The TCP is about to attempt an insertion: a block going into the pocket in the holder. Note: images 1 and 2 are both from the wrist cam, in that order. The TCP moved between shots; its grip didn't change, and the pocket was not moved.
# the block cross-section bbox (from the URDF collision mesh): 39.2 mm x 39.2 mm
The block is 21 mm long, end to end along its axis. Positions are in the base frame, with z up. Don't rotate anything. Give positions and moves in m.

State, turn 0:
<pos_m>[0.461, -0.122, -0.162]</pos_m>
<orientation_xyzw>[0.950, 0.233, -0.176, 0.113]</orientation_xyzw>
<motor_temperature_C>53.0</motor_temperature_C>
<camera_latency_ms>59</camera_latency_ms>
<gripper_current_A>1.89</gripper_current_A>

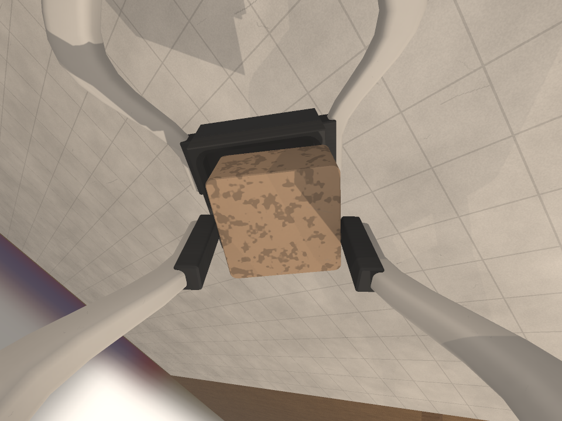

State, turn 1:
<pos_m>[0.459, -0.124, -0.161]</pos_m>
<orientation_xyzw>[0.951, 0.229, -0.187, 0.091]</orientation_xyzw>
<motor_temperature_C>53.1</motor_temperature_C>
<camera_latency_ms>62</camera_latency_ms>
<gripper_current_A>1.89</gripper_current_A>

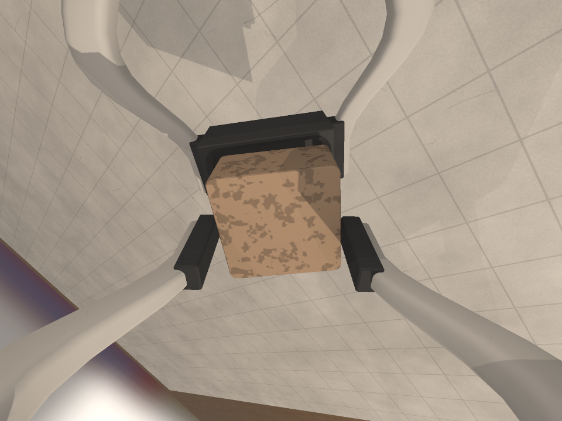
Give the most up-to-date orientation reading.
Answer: [0.951, 0.229, -0.187, 0.091]
